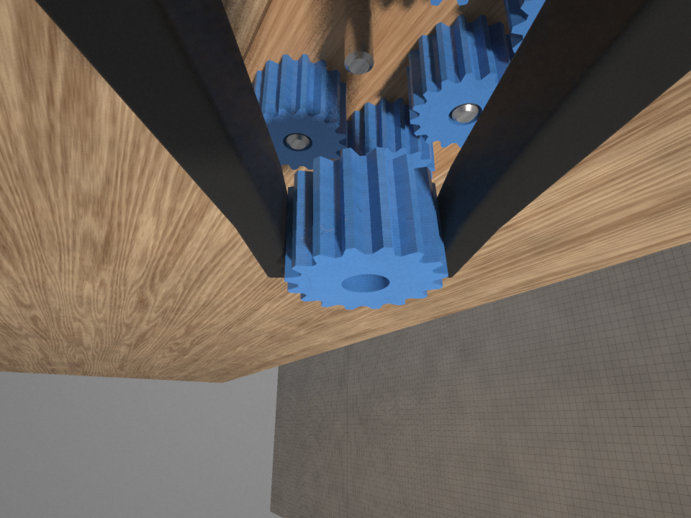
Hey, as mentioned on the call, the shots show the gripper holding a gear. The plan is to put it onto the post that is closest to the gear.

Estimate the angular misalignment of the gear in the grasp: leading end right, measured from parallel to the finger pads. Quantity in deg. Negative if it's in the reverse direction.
-1

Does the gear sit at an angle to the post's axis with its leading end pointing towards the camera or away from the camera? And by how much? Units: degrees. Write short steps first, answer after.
If it were straight, the gear would be seen about 60° from end-on
It's seen about 56° from end-on
Its back end leans 60 - 56 = 4° towards the camera, so its leading end points away from the camera
So: Away, 4 degrees

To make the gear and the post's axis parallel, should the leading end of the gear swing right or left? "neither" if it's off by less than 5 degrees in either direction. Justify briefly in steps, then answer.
Leading end at (360, 195)
20 mm back along its center line: (364, 268)
If it were straight, that would be at (361, 270)
The difference has a component of 2.8 px right
At about 4.33 px/mm, that's 2.8 / 4.33 = 0.6 mm
Its back end leans asin(0.6 / 20) = 2° that way, so its leading end points left
So: neither

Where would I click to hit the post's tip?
(359, 66)

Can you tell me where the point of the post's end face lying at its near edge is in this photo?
(359, 58)

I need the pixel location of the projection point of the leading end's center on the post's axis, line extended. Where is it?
(360, 196)

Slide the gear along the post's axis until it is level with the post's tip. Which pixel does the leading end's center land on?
(359, 64)
